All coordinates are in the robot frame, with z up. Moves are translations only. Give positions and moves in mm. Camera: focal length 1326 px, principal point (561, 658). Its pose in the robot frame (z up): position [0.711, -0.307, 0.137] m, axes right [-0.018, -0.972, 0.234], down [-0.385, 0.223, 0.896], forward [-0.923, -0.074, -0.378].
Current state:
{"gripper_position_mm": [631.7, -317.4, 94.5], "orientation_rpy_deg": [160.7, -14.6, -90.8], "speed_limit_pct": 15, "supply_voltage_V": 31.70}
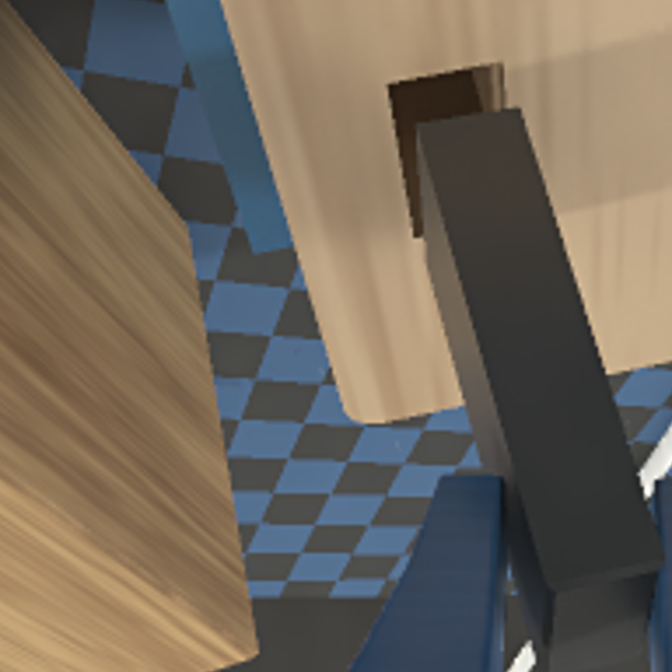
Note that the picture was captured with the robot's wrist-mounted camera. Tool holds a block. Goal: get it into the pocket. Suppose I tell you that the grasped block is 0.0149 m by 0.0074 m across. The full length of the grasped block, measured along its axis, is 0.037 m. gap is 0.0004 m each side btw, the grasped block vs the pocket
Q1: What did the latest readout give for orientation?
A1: [160.7, -14.6, -90.8]
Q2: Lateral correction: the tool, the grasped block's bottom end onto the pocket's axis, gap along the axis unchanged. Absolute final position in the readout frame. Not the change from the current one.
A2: [632.8, -316.9, 94.5]
